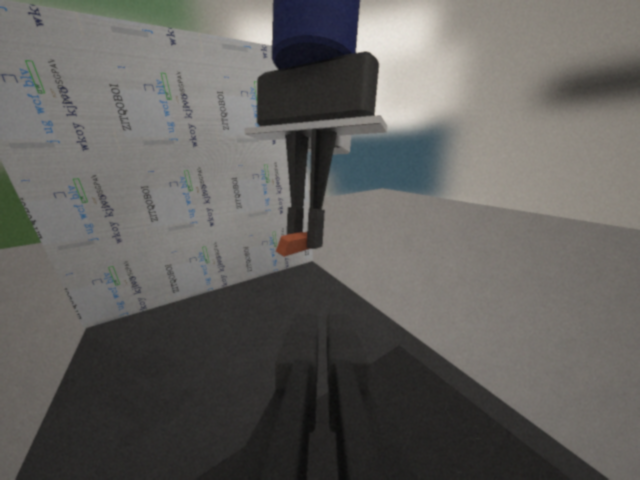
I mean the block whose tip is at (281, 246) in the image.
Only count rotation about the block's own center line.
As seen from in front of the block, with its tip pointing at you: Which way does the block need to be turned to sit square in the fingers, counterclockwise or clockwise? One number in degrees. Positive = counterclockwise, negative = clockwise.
20.4
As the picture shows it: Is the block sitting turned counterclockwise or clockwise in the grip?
Clockwise
